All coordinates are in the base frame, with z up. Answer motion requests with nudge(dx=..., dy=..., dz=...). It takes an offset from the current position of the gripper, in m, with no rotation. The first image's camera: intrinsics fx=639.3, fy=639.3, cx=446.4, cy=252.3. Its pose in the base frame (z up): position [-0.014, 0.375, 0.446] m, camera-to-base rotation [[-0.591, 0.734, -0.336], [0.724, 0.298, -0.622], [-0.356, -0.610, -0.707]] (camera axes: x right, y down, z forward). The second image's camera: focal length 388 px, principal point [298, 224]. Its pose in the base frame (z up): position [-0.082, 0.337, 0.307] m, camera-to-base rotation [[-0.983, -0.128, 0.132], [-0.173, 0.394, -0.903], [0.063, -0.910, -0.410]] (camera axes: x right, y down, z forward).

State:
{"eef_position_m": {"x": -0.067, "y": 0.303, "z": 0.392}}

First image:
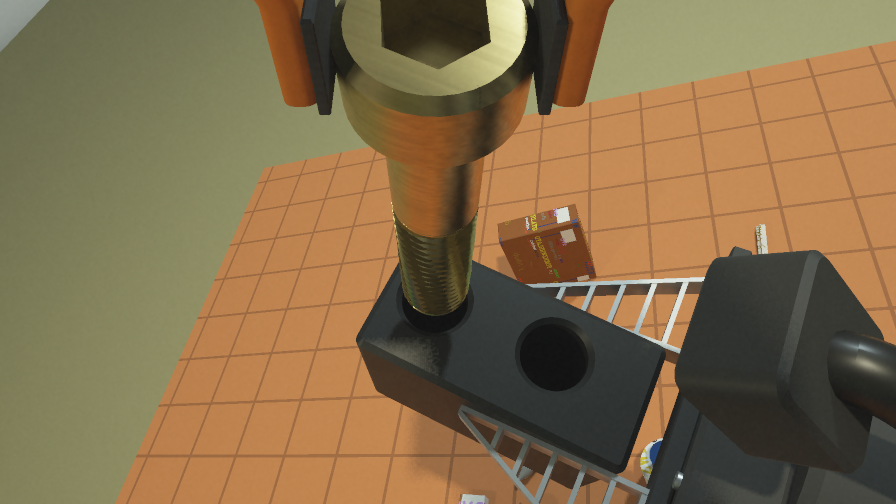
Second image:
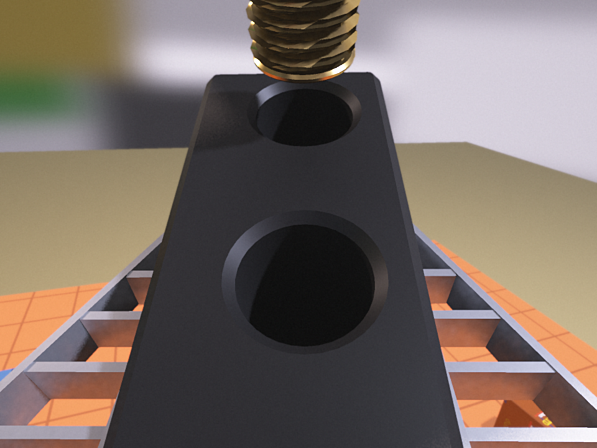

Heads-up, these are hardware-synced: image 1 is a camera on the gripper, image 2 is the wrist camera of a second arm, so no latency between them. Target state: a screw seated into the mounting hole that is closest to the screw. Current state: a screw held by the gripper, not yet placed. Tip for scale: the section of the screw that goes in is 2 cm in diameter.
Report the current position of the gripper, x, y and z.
{"x": -0.067, "y": 0.303, "z": 0.392}
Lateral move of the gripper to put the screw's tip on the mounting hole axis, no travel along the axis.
nudge(dx=0.000, dy=0.000, dz=0.000)
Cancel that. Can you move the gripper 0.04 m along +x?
nudge(dx=0.040, dy=0.000, dz=0.000)
